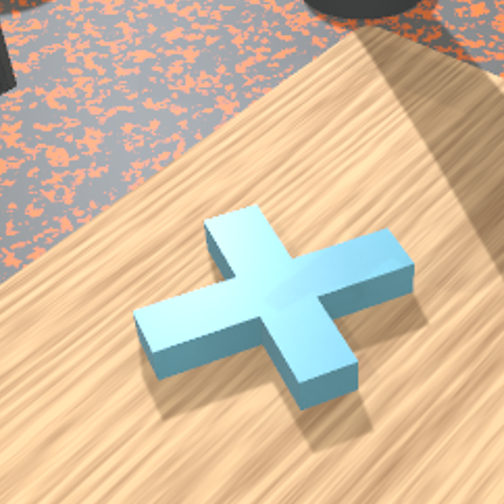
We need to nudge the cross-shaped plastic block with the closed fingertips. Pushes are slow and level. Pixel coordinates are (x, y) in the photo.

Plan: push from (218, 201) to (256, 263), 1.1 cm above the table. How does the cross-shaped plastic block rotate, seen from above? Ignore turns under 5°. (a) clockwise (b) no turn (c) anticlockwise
b
